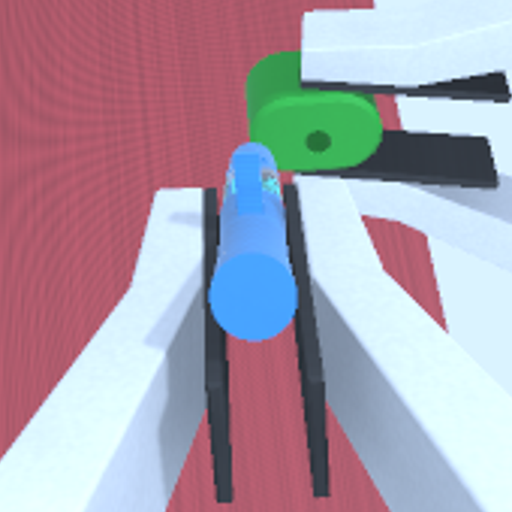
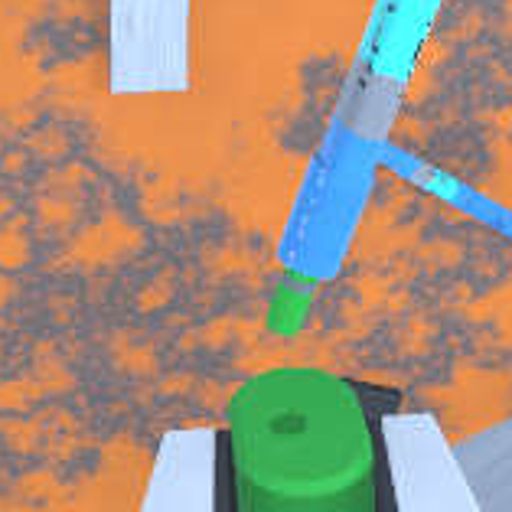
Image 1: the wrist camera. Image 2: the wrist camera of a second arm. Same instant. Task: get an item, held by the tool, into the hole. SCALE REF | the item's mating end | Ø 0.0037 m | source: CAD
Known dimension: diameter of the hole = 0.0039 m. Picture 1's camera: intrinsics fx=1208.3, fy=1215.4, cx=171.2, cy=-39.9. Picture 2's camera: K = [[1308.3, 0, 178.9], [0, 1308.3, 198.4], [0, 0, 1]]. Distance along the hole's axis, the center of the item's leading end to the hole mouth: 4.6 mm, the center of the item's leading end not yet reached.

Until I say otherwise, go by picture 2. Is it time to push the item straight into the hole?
Not yet. Swing the item's rear end 23° left and 3° towards the camera, pivoting on its tip. Move the item 10.3 mm towards the camera. Then push it straight in.
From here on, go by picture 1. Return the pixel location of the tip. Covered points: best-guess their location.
(252, 156)
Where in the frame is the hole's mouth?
(318, 142)
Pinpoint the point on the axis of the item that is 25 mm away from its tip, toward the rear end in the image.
(252, 187)
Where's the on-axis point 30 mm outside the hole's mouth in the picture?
(340, 263)
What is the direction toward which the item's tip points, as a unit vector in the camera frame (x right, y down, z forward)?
[0.07, 0.00, 1.00]
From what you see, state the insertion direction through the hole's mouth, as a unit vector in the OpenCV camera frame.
[0.02, -0.38, 0.92]
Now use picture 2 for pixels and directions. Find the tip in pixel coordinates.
(281, 326)
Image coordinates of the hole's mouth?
(287, 422)
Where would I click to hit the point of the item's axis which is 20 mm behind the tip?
(347, 156)
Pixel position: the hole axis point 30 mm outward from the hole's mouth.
(267, 149)
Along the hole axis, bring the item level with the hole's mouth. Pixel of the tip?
(284, 363)
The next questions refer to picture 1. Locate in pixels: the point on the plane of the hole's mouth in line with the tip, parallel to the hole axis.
(250, 140)
